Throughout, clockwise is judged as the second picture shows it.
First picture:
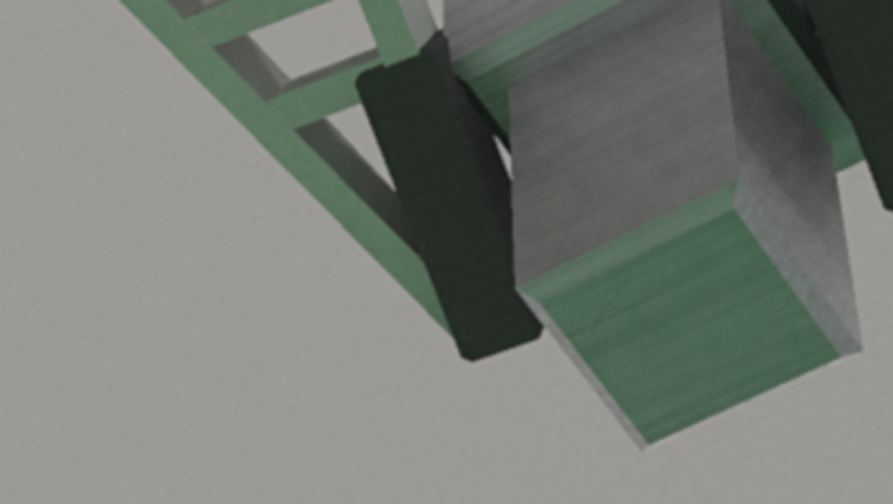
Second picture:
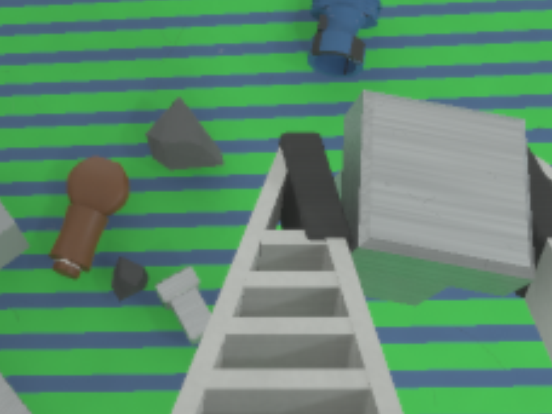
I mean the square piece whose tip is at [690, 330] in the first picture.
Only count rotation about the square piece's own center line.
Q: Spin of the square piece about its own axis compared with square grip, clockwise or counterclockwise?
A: clockwise
